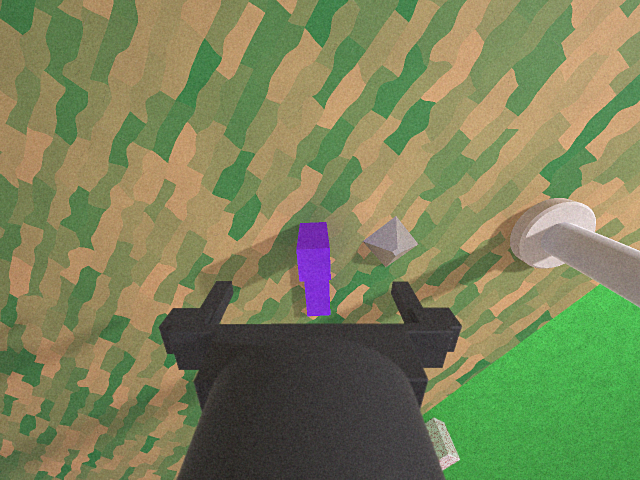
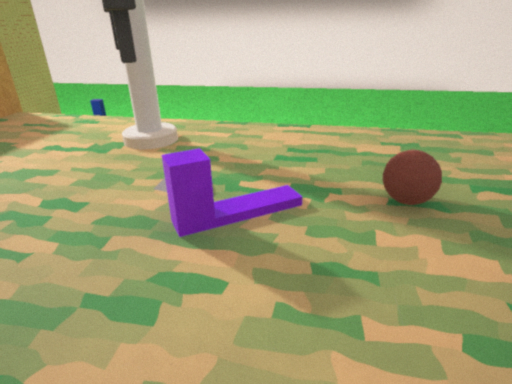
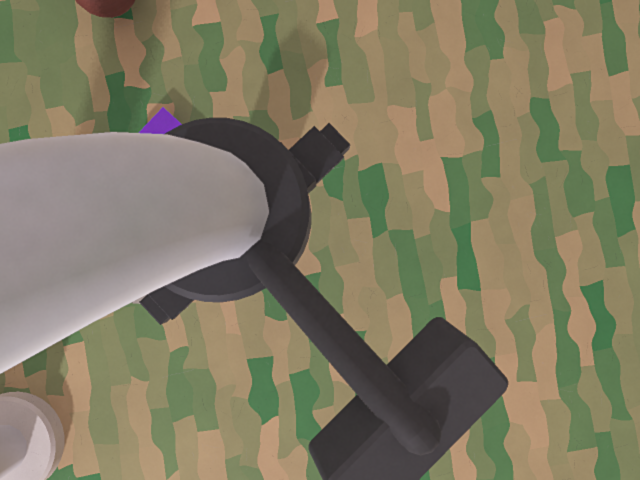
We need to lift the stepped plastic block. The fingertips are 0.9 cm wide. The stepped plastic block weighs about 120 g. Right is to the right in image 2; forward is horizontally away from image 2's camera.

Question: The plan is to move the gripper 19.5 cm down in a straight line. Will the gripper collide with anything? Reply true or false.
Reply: true
